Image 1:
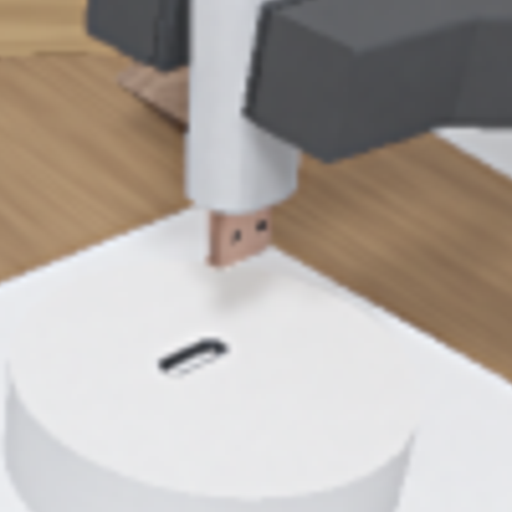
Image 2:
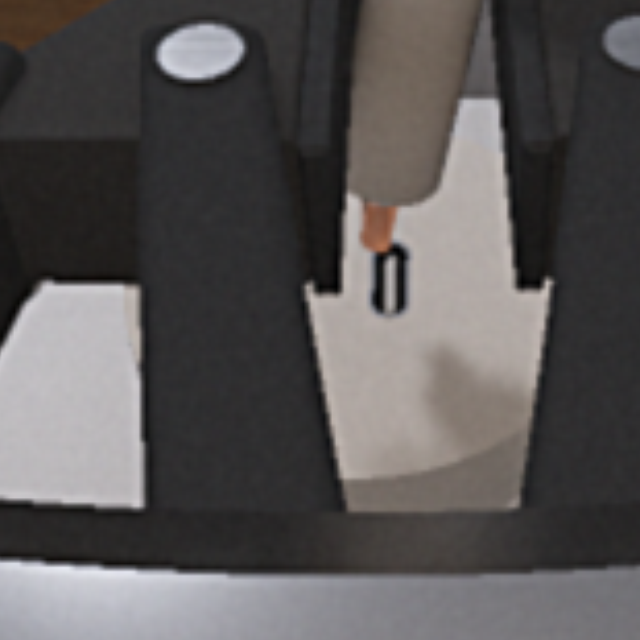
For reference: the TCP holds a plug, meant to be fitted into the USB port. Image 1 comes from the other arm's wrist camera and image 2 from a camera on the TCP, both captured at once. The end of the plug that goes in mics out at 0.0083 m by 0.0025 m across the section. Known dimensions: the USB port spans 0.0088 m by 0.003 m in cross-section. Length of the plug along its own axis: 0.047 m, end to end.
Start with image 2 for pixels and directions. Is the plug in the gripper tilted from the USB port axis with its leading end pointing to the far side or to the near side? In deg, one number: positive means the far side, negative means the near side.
2
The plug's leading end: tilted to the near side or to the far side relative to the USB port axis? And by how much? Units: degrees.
far side, 2°
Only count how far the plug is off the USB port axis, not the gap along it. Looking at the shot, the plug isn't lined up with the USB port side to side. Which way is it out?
Left
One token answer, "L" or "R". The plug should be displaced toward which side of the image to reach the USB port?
R
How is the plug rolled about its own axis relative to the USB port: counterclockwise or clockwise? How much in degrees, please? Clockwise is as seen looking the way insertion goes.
counterclockwise, 1°
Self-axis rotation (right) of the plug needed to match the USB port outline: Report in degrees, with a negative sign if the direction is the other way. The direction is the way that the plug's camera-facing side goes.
-1
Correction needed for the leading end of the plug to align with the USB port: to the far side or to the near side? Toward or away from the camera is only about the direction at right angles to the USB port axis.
far side
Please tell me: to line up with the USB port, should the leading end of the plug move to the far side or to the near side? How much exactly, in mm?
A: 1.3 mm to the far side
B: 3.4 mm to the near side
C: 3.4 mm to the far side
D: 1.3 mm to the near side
C
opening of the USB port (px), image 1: (192, 356)
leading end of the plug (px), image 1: (237, 257)
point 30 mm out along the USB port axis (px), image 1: (229, 101)
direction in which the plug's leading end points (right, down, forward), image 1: [0.06, 0.88, 0.47]
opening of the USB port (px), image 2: (390, 278)
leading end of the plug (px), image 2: (375, 216)
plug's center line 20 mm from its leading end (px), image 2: (412, 28)
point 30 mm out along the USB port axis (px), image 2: (390, 11)
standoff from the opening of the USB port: 11.7 mm
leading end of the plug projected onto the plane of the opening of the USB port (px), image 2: (377, 307)
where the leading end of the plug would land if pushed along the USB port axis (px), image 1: (223, 350)
